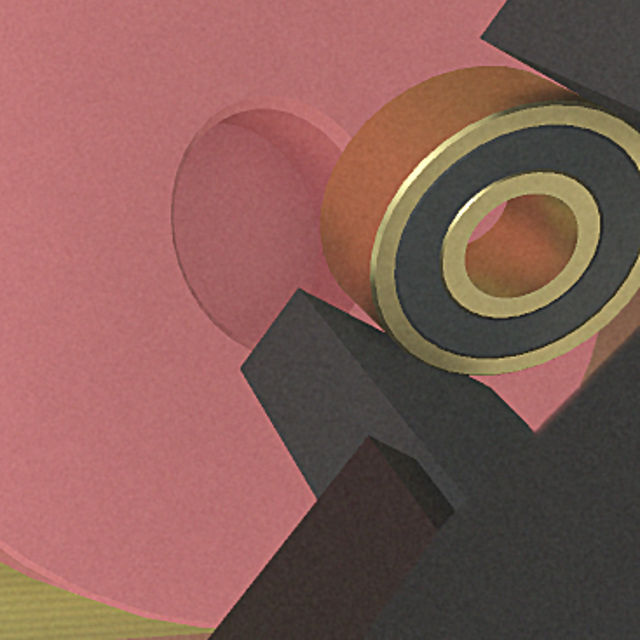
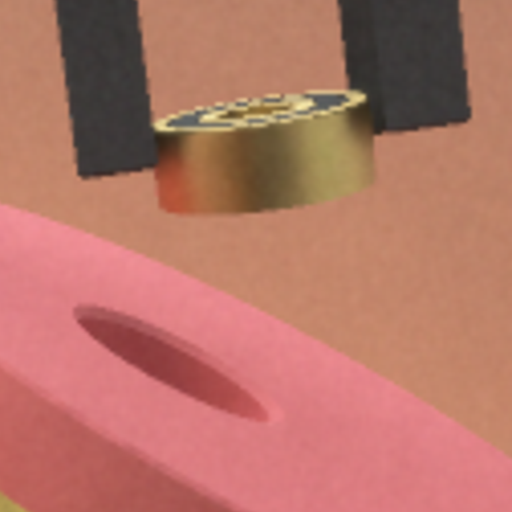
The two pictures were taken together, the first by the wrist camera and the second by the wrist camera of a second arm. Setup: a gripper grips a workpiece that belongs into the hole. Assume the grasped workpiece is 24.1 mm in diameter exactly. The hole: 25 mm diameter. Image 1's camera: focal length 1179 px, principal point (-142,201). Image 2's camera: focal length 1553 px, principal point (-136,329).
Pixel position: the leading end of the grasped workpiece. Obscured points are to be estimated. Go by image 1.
(457,200)
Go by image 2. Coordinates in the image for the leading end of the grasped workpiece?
(265,191)
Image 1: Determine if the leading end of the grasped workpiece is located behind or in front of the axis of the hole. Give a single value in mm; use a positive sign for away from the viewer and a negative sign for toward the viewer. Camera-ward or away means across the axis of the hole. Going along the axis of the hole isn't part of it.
-0.1
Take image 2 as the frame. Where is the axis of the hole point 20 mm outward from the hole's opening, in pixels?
(259,208)
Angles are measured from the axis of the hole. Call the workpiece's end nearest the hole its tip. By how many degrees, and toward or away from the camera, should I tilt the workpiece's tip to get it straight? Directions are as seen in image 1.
19.3 degrees, toward the camera.
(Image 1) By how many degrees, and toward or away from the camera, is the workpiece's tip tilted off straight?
19.3 degrees, away from the camera.
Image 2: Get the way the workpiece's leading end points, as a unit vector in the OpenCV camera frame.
[0.16, 0.96, 0.22]
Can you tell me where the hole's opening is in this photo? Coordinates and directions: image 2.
(177,361)
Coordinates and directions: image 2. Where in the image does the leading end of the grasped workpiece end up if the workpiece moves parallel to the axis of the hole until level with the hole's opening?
(175,360)
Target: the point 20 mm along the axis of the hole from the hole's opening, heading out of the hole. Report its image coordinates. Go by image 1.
(438,200)
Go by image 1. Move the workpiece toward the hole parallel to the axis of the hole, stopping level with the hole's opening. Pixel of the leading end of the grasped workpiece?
(282,227)
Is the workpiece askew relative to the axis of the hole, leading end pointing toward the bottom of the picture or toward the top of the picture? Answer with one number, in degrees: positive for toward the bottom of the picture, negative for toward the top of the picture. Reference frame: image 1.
-28.4
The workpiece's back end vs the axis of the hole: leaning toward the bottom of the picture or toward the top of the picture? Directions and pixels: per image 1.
Down
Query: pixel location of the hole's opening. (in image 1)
(283,225)
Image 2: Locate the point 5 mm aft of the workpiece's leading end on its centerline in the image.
(260,147)
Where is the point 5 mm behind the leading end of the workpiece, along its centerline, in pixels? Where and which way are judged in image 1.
(490,224)
